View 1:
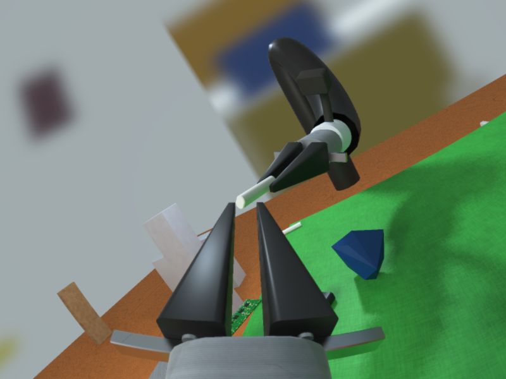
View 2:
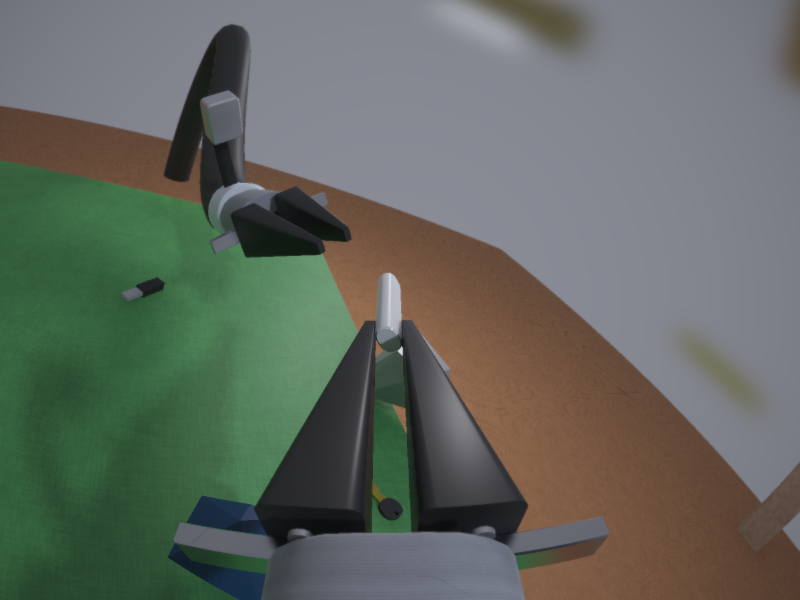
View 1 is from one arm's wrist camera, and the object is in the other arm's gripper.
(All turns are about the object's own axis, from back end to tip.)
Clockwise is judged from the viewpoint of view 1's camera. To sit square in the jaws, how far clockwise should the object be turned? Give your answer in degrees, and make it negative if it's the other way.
-26

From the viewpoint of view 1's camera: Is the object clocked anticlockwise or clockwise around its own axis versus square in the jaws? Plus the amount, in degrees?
26° clockwise

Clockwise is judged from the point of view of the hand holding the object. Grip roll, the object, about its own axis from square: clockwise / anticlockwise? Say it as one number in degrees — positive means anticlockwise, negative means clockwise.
26
